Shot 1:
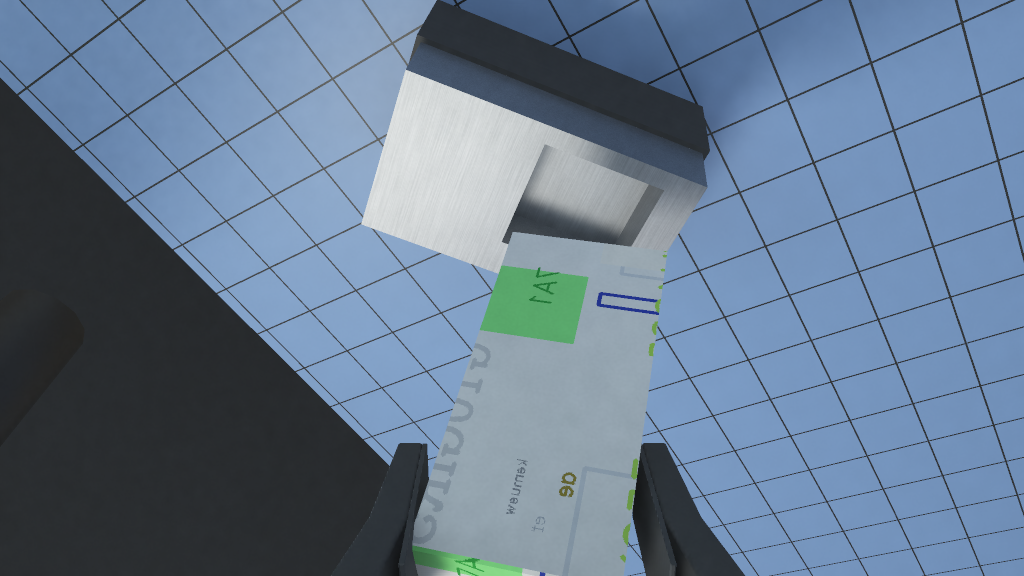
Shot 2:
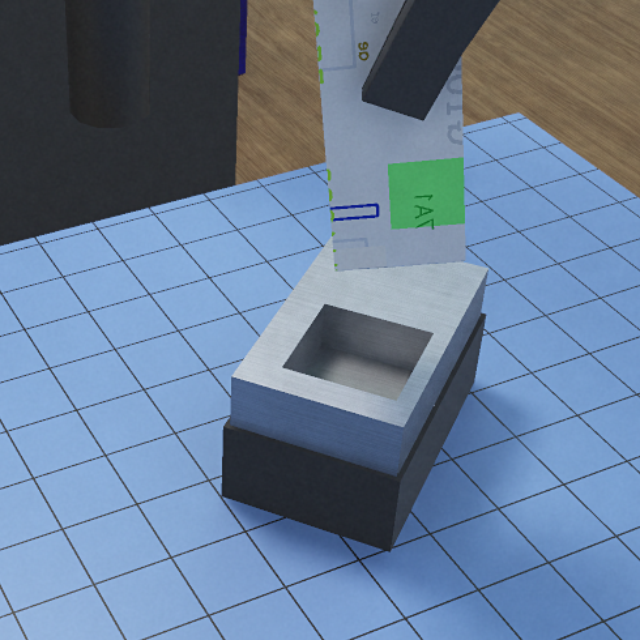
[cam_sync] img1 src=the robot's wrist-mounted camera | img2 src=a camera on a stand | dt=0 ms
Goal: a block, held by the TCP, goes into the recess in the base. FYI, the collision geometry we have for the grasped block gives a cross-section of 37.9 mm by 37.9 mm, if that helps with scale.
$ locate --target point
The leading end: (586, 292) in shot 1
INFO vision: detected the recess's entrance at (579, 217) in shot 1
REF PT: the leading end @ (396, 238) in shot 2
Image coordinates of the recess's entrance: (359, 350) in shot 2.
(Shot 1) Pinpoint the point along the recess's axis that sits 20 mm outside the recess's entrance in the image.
(576, 254)
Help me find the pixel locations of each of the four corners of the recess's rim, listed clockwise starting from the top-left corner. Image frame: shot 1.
(544, 144), (664, 190), (610, 281), (501, 241)
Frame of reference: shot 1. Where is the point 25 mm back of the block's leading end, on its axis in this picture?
(570, 367)
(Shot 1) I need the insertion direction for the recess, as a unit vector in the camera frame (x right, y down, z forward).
[0.12, -0.62, 0.77]
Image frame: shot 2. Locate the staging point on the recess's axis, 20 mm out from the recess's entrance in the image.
(364, 300)
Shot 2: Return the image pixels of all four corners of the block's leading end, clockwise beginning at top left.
(336, 216), (453, 207), (463, 261), (337, 271)
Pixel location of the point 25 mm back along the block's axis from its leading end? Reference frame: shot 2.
(393, 162)
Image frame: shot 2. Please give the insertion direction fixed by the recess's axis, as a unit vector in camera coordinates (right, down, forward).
[0.01, 0.77, 0.64]
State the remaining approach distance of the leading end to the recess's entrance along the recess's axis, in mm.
46.9 mm
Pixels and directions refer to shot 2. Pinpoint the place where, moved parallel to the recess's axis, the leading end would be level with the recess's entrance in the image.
(382, 358)
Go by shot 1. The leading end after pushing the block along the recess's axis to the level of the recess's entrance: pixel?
(593, 197)
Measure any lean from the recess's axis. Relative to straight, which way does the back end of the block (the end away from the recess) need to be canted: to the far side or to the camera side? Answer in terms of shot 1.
Camera side
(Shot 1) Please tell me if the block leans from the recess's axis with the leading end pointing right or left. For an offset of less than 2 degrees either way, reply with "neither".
Right
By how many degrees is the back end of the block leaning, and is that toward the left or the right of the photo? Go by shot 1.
6°, toward the left.
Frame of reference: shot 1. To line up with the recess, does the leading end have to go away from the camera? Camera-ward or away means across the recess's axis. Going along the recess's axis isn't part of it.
Yes
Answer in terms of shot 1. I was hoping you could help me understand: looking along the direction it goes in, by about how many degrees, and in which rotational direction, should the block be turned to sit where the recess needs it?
21° clockwise
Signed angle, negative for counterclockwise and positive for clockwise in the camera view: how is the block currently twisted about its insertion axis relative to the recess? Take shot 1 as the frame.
-21°
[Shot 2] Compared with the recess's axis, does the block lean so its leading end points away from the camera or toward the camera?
Toward
